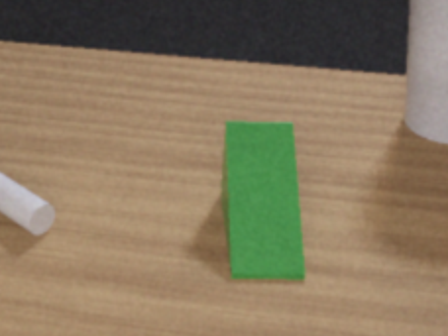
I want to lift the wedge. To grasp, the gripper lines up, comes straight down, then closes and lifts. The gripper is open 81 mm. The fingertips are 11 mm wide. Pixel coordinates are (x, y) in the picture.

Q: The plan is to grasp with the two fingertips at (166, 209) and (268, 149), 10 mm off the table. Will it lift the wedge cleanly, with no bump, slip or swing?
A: No
